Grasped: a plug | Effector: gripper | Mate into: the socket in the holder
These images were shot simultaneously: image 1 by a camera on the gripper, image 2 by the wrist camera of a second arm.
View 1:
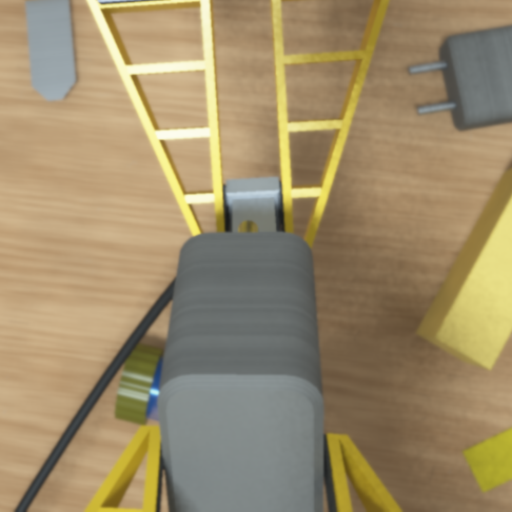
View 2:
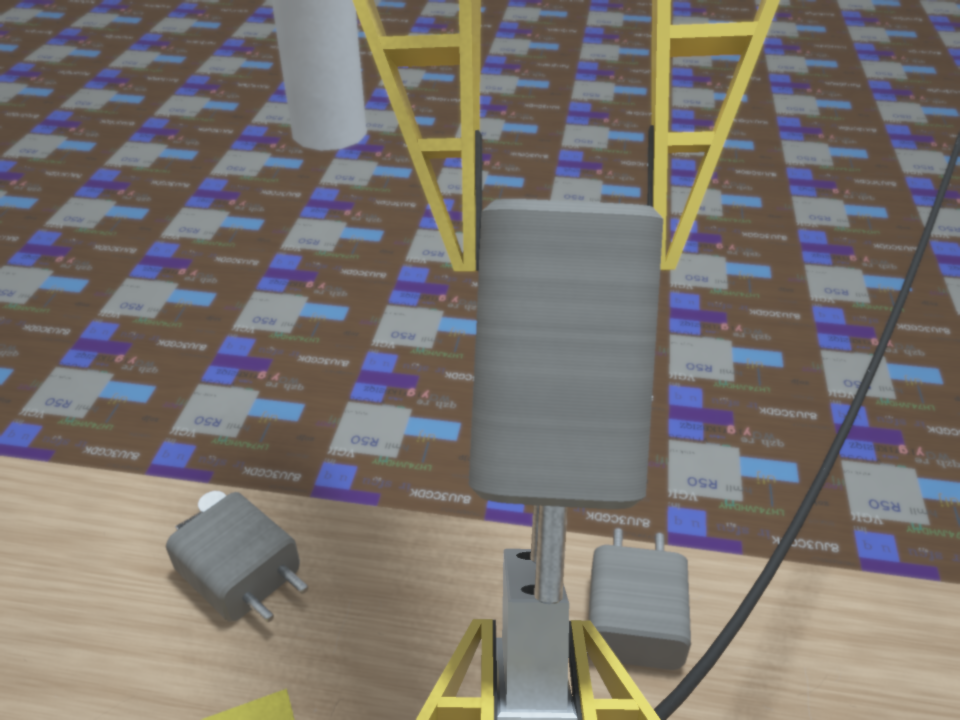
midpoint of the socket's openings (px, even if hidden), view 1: (258, 294)
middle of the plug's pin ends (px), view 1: (249, 263)
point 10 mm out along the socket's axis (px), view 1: (259, 322)
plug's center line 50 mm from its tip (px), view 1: (244, 431)
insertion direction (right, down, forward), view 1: [0.05, -0.46, 0.89]
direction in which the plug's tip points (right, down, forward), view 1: [0.08, -0.45, 0.89]
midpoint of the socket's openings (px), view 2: (533, 571)
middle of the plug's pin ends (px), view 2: (545, 580)
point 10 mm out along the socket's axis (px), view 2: (534, 516)
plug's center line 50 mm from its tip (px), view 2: (561, 278)
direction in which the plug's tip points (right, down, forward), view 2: [-0.05, 1.00, 0.08]
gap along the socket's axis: 1.7 mm
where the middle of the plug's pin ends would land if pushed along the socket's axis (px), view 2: (545, 590)
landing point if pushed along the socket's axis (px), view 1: (249, 259)
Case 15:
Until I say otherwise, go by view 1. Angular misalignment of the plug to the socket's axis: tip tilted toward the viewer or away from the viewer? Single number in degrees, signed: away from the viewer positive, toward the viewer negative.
0
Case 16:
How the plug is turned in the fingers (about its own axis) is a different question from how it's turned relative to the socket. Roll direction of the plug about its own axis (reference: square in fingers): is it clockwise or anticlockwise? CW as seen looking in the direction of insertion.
anticlockwise
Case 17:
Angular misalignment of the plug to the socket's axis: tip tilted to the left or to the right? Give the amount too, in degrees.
right, 2°
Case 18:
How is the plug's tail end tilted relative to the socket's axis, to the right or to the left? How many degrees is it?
left, 2°
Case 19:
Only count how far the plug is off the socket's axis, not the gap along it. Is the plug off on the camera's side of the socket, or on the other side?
the camera's side
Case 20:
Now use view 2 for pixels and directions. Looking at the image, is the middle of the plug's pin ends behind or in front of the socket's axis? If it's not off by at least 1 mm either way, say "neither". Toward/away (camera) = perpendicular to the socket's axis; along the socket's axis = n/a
in front
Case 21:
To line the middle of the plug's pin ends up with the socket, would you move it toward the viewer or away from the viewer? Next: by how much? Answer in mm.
away, 9.6 mm
